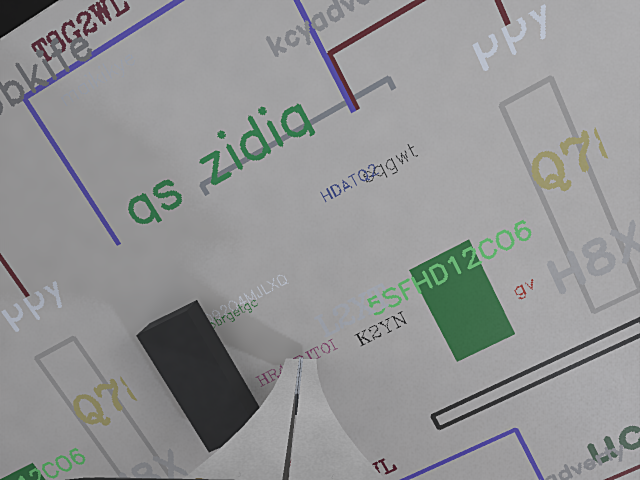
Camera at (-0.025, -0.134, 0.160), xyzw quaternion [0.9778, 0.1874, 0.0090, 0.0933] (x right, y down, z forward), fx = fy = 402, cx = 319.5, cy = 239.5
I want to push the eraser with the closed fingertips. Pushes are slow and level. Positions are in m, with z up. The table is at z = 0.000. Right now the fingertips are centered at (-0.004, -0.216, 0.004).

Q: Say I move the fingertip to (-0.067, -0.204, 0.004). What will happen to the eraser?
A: It slides, and turns counterclockwise by about 15° (seen from above).

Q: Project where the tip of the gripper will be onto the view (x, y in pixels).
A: (168, 289)

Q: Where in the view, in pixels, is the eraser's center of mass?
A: (202, 376)

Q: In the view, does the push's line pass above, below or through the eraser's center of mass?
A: Above it
